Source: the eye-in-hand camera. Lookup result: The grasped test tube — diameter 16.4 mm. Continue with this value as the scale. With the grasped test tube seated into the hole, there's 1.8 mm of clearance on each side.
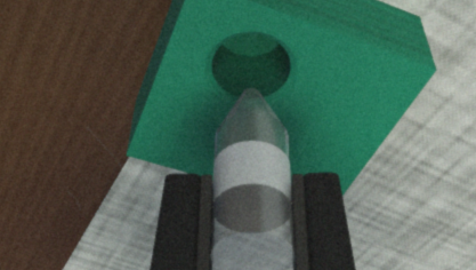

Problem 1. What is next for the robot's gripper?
Swing the grasped test tube's tail end 4 degrees to the near side, pivoting on its tip. Shift the grasped test tube 2.0 mm to the far side. Then push it straight in.

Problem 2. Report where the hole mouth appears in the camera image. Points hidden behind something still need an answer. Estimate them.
x=251, y=71

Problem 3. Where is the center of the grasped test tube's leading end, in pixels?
x=251, y=94

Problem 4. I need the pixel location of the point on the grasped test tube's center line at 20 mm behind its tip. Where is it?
x=251, y=156

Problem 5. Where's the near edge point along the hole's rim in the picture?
x=250, y=37

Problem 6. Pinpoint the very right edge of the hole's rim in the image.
x=290, y=71

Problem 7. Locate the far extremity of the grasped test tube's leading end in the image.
x=251, y=101

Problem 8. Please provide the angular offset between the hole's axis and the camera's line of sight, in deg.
36 degrees

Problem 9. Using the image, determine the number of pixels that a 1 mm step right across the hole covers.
4.0

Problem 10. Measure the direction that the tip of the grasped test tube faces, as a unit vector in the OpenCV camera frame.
[-0.01, -0.78, 0.62]

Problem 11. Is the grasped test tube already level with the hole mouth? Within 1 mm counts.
no

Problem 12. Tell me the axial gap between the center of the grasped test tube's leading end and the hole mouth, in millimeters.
11.8 mm

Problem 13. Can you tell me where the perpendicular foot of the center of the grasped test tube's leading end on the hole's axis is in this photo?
x=251, y=101

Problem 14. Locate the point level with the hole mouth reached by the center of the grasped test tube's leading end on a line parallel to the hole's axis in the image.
x=251, y=64

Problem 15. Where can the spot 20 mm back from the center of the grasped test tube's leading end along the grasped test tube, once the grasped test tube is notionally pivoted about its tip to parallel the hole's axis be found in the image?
x=251, y=152

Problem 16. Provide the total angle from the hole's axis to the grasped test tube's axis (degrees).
4 degrees
